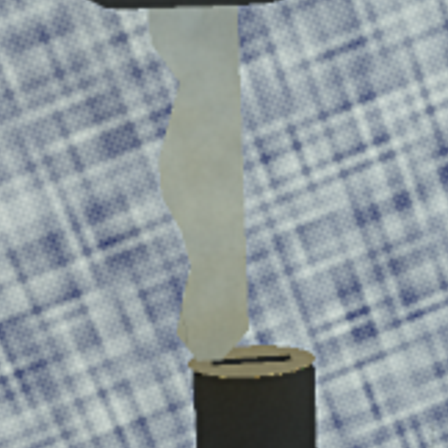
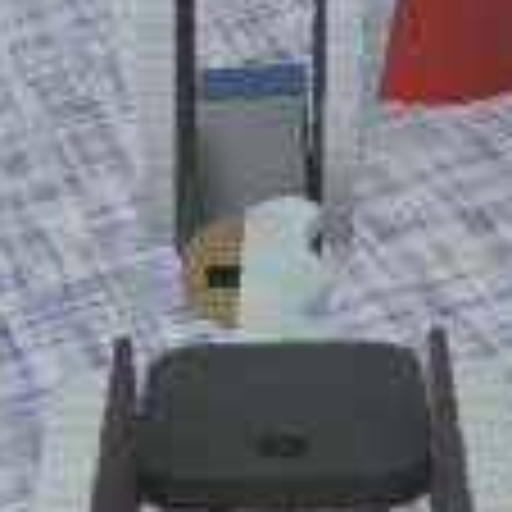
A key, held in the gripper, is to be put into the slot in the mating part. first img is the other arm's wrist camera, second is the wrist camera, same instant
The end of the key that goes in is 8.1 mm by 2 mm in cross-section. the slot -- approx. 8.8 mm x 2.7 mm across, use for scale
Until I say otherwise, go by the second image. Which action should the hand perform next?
Swing the key's back end 7.2° farther from the camera, pivoting on its tip. Roll it 2.1° counterclockwise, as seen from its back end. Shift the key 4.1 mm left and 9.5 mm farther from the camera. Then push it straight in.
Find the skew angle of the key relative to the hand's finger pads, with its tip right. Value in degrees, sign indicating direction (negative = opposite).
+0.7
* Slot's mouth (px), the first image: [251, 360]
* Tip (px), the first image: [209, 357]
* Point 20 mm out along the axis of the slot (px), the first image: [242, 176]
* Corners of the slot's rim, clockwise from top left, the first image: [211, 360], [289, 355], [292, 361], [212, 366]
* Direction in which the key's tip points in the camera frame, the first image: [0.03, 0.92, 0.40]
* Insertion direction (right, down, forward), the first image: [0.05, 0.96, 0.28]
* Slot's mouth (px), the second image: [248, 275]
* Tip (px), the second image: [288, 207]
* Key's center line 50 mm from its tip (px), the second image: [283, 457]
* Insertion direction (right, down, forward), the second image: [0.00, -0.51, 0.86]
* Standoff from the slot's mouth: 2.9 mm
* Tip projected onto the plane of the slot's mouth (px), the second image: [288, 193]
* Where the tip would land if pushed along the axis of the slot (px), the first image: [211, 384]
